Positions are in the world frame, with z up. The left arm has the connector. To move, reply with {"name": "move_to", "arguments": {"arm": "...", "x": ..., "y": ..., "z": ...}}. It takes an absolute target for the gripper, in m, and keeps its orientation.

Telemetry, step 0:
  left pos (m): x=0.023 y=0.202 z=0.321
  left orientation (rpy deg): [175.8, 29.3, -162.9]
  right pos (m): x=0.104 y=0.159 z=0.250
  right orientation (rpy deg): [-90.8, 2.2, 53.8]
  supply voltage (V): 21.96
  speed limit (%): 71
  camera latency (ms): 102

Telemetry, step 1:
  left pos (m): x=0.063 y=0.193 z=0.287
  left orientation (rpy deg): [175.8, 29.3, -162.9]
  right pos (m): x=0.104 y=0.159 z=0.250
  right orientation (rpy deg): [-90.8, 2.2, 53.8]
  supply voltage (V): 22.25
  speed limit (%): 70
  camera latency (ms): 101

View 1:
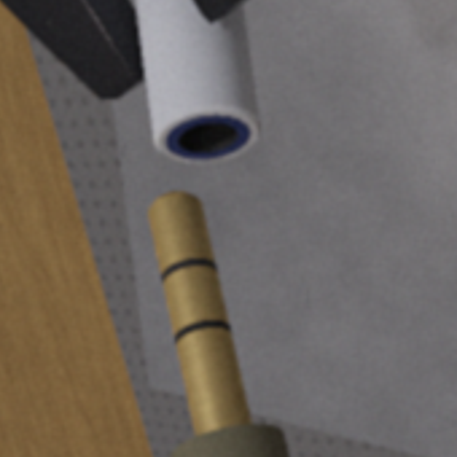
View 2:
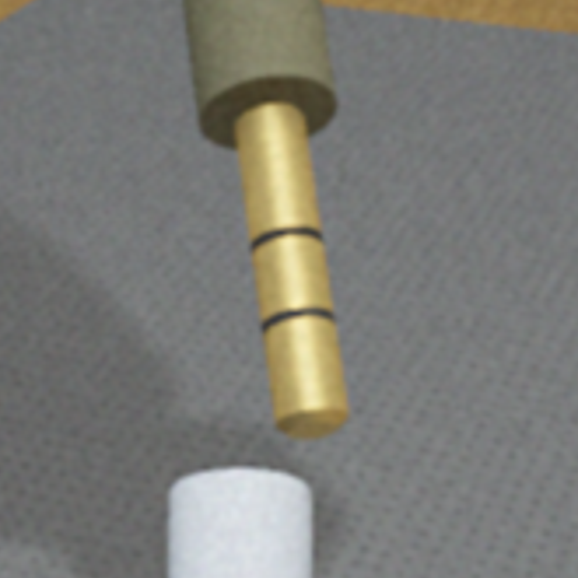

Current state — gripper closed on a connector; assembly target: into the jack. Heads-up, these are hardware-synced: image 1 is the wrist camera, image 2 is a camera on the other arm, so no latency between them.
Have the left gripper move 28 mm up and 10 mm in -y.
{"name": "move_to", "arguments": {"arm": "left", "x": 0.063, "y": 0.183, "z": 0.315}}
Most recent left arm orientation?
[175.8, 29.3, -162.9]
